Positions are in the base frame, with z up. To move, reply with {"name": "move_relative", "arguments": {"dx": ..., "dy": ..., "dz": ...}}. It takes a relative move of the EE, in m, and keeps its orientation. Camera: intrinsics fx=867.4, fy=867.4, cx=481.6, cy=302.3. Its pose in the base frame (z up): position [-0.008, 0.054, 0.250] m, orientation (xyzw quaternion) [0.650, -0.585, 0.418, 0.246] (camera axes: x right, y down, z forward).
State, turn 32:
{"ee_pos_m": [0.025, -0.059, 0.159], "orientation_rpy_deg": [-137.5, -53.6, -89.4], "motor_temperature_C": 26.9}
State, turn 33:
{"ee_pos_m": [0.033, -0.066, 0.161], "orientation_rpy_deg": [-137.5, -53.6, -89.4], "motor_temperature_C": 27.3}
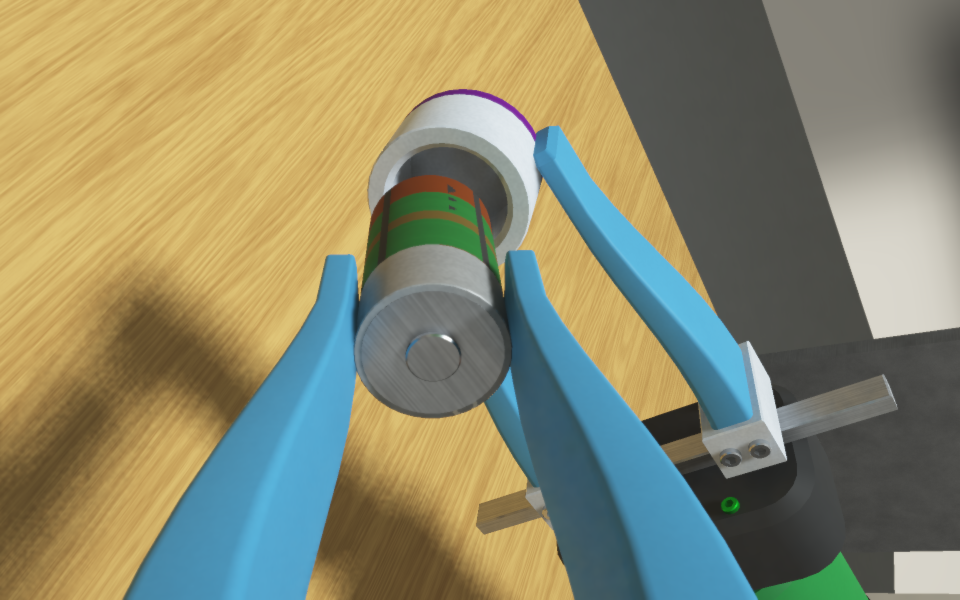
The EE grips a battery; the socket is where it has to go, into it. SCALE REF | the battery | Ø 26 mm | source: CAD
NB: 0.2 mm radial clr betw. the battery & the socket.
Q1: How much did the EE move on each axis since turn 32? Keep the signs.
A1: [0.008, -0.007, 0.002]
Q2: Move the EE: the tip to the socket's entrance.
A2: {"name": "move_relative", "arguments": {"dx": 0.008, "dy": -0.006, "dz": 0.000}}
